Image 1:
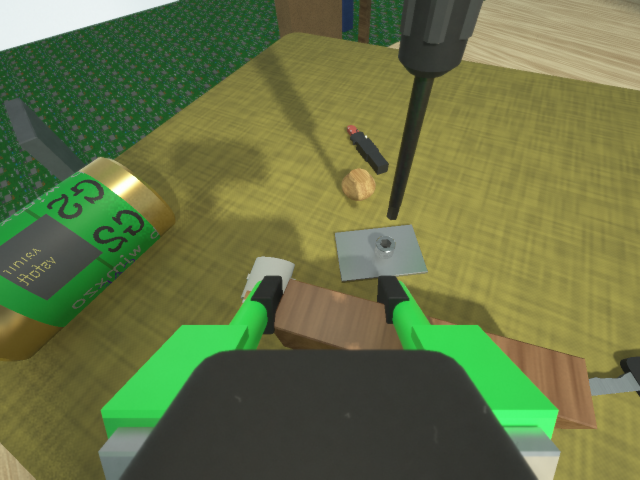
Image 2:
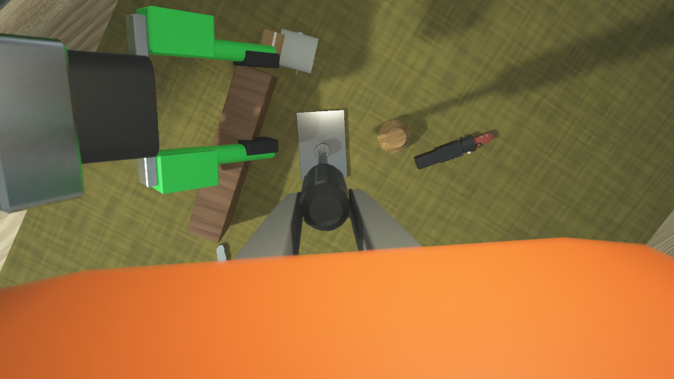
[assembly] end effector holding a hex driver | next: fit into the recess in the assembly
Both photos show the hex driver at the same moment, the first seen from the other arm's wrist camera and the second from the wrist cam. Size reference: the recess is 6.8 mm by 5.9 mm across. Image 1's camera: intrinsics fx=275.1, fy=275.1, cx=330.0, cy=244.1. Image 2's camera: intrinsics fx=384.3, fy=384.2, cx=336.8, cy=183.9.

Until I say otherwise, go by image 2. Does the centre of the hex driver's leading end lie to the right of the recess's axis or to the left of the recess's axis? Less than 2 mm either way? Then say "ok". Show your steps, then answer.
Tip at x=322, y=157, recess at x=322, y=151
Gap along the axis ≈ 24.7 mm
Pushed straight in, it lands at x=322, y=151
Its miss has a component of 0.0 px to the right
Scale that way ≈ 1.4 px/mm
Offset = 0.0 / 1.4 = 0.0 mm
=> ok
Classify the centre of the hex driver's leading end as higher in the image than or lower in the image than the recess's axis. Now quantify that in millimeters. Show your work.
Tip at x=322, y=157, recess at x=322, y=151
Gap along the axis ≈ 24.7 mm
Pushed straight in, it lands at x=322, y=151
Its miss has a component of 0.0 px toward the top of the picture
Scale that way ≈ 1.39 px/mm
Offset = 0.0 / 1.39 = 0.0 mm
=> 0.0 mm
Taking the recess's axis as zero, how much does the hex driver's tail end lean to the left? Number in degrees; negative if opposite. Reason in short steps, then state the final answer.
Tip at x=322, y=157
50 mm back along its center line: x=323, y=172
If it were straight, that would be at x=323, y=172
The difference has a component of 0.0 px to the right
At about 1.91 px/mm, that's 0.0 / 1.91 = 0.0 mm
Its tail end leans asin(0.0 / 50) = 0° that way
=> 0
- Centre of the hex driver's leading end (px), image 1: x=392, y=216
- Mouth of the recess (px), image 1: x=385, y=243
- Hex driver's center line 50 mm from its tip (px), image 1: x=412, y=127
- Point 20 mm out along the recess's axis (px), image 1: x=390, y=222
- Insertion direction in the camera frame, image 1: [0.04, 0.55, 0.83]
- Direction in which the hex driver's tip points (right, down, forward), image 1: [0.04, 0.55, 0.83]
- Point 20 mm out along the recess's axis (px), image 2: x=322, y=156
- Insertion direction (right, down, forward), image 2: [-0.05, -0.23, 0.97]
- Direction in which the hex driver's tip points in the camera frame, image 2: [-0.05, -0.23, 0.97]
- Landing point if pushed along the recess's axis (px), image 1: x=385, y=243
